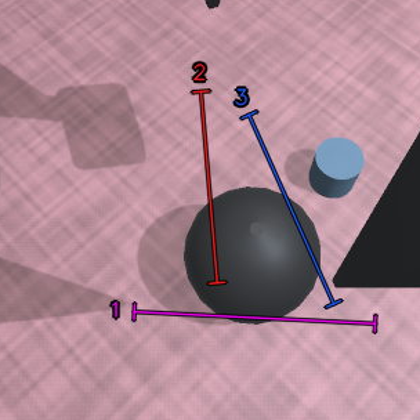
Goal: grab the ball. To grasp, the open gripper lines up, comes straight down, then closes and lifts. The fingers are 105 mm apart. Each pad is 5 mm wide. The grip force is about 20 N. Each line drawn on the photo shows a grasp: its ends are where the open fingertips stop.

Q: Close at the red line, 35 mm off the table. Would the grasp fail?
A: Yes
